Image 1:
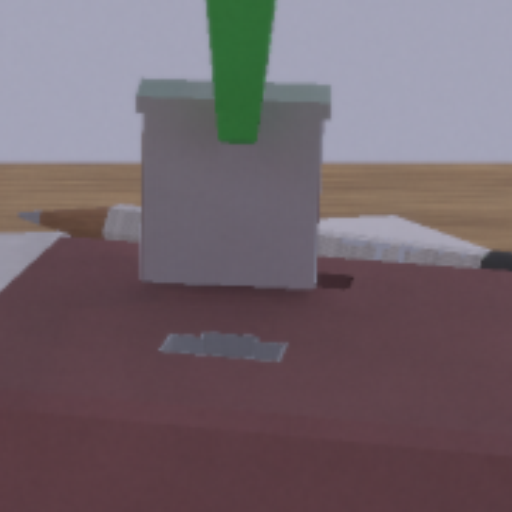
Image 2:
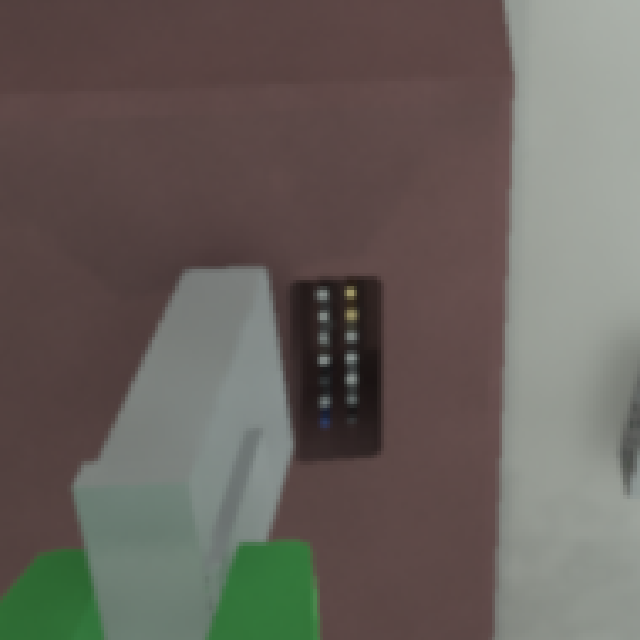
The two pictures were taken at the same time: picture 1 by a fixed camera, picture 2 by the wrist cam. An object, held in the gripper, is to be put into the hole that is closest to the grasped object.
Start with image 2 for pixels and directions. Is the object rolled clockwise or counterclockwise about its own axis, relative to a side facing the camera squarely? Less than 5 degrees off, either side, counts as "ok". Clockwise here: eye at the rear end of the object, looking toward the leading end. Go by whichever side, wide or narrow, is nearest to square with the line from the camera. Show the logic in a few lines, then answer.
Across its leading end, its midline runs from (198, 362) to (281, 359)
Square to the camera, that would run from (199, 349) to (280, 372)
So it's rolled about 23° counterclockwise
Answer: Counterclockwise
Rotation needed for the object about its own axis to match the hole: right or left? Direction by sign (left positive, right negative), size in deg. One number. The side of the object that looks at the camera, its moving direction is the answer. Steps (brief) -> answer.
Across its leading end, its midline runs from (198, 362) to (281, 359)
Matched to the hole, that would run from (197, 359) to (281, 362)
So it's rolled about 5° left
Answer: -5
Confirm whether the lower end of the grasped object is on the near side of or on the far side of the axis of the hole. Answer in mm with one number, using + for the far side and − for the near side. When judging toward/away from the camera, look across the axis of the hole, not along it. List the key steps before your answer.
Image 2: leading end at (239, 360), hole at (336, 371)
Image 1: leading end at (228, 276), hole at (264, 275)
Let g be the gap along the axis, d the offset away from image 2's camera, and s the offset to the right in image 2
s ≈ -8.7 mm
In image 2 it looks -1.0 mm out along the axis: 0.7 g + 0.71 d + 0.04 s = -1.0
In image 1 it looks -0.4 mm out along the axis: 0.98 g - 0.05 d + 0.21 s = -0.4
Solving: g = 1.3 mm, d = -2.2 mm
Answer: -2.2
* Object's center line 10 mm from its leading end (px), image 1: (231, 195)
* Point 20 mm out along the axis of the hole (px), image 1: (274, 111)
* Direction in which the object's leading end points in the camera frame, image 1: [-0.01, 0.93, 0.37]
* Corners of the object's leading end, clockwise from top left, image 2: (181, 268), (267, 264), (294, 448), (213, 452)
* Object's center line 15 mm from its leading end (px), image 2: (187, 509)
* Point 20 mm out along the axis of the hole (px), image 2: (320, 574)
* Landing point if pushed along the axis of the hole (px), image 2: (241, 349)
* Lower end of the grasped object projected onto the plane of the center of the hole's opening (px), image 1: (227, 288)
